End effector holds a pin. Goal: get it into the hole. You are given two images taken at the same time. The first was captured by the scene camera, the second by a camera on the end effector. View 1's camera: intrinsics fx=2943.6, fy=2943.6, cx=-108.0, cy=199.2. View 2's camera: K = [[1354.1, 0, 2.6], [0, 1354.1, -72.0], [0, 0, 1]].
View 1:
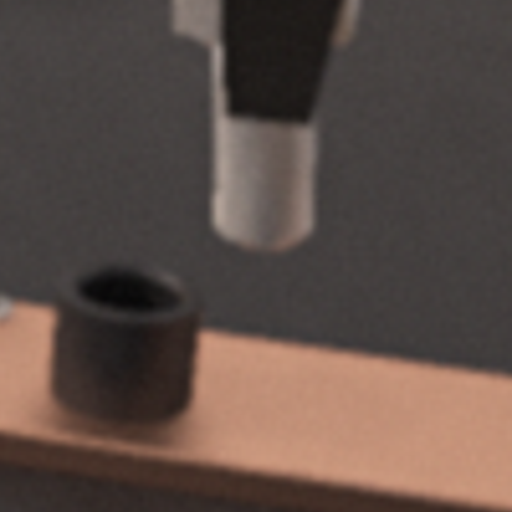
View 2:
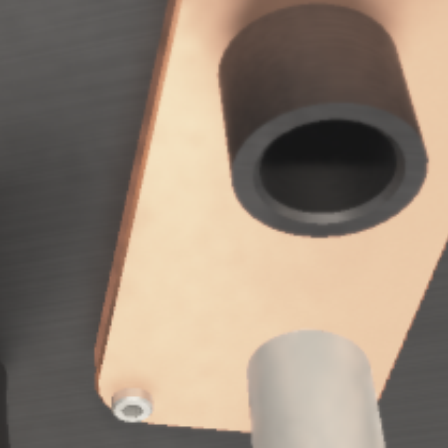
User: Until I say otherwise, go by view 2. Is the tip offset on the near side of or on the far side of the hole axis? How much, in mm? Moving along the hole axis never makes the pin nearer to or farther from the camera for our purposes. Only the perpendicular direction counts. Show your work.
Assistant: View 2: tip at (307, 363), hole at (328, 173)
View 1: tip at (263, 232), hole at (130, 289)
Let g be the gap along the axis, d the offset away from view 2's camera, and s the offset to the right in view 2
s ≈ -5.5 mm
In view 2 it looks 18.1 mm out along the axis: 0.74 g + 0.67 d + 0.02 s = 18.1
In view 1 it looks 16.1 mm across the axis (right is positive): 0.97 d - 0.23 s = 16.1
Solving: g = 10.8 mm, d = 15.3 mm
Final answer: Far side, 15.3 mm

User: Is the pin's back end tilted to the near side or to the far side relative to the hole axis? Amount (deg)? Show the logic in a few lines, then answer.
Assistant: If it were straight, the pin would be seen about 55° from end-on
It's seen about 49° from end-on
Its back end leans 55 - 49 = 6° to the near side, so its tip points to the far side
Final answer: Near side, 6°
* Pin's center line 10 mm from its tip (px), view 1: (265, 160)
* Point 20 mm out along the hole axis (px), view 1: (144, 147)
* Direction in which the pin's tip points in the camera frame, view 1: [0.04, 0.91, 0.42]
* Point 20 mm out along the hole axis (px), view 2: (364, 342)
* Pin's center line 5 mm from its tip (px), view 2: (312, 404)
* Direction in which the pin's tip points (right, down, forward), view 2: [0.09, -0.52, 0.85]
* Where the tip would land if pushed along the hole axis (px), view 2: (292, 278)
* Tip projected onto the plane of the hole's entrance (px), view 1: (254, 308)

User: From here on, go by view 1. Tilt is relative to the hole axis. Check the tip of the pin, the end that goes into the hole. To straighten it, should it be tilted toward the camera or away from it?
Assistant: Toward the camera
